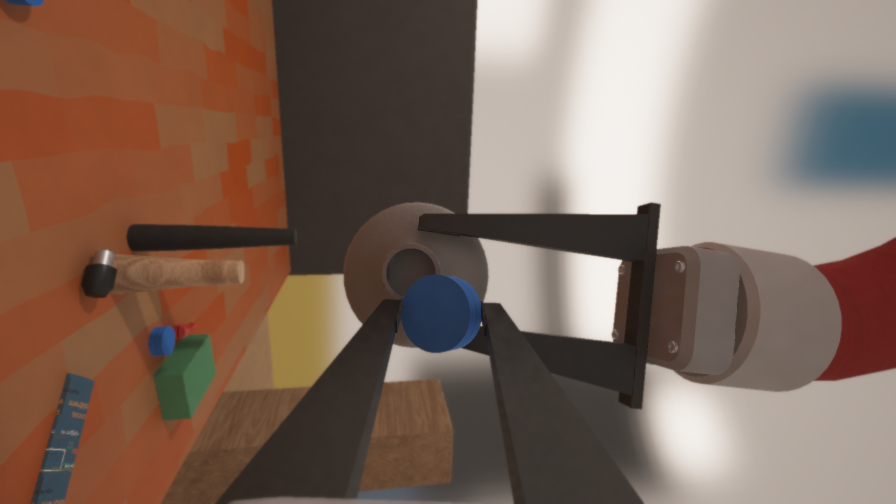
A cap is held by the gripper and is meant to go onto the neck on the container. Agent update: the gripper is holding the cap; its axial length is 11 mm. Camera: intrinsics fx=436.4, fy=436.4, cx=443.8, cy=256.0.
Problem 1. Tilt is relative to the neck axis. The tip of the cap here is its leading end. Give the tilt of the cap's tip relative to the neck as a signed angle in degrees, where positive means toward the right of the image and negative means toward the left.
+26°
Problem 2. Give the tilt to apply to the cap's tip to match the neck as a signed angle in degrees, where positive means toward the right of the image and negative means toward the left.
-26°
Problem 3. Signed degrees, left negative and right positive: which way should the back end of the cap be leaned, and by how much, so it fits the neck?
+26°
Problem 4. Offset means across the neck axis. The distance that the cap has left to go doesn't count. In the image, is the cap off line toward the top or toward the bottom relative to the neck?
Toward the bottom
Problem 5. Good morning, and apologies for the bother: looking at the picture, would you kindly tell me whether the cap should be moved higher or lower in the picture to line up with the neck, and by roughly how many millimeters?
Higher, by 15.2 mm
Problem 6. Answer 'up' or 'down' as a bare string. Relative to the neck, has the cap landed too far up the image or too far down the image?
down
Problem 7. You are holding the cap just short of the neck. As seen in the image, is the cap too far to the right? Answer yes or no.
Yes
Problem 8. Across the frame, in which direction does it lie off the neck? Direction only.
right
